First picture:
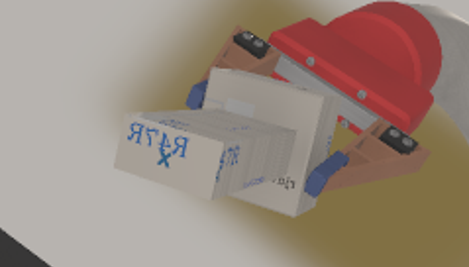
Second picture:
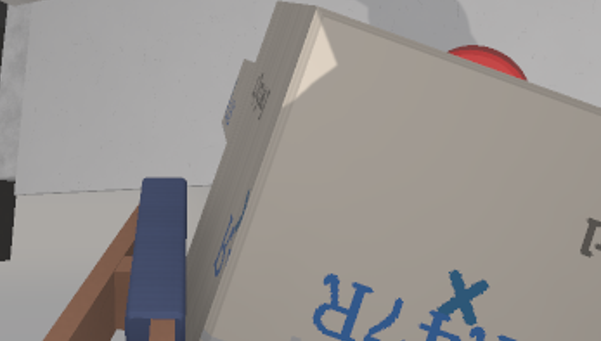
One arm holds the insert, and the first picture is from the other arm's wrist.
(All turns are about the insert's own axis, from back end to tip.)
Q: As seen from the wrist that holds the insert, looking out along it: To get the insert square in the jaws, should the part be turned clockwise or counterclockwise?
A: Counterclockwise

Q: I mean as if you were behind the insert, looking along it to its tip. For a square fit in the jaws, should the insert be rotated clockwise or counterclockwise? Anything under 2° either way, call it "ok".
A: Counterclockwise

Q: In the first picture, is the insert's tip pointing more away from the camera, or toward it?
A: Toward
